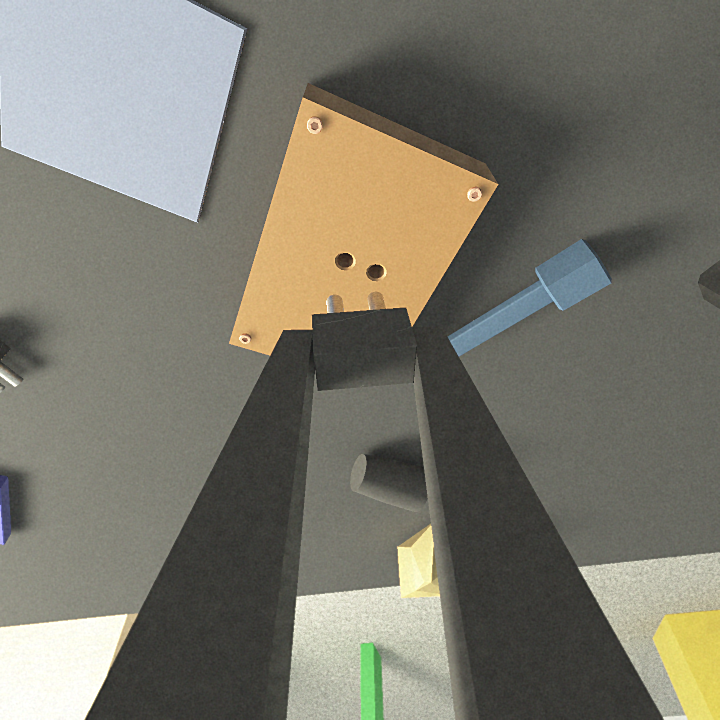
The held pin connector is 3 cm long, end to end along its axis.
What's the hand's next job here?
Tilt the held pin connector's rear end 5° left, pivoting on its leading end. Twist it 24° clockwise, as seen from its rear end. Shift the held pin connector 2.0 mm right and 7.7 mm away from the camera. Then push it straight in.
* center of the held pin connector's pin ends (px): [355, 299]
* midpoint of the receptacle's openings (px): [360, 266]
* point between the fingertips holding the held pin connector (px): [362, 339]
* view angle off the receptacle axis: 30°
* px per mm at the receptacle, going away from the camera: 2.5
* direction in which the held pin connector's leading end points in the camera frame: [-0.10, -0.67, 0.73]
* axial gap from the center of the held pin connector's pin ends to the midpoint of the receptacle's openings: 32.0 mm
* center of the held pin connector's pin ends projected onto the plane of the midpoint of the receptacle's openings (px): [354, 247]
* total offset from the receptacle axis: 8.0 mm
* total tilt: 6°
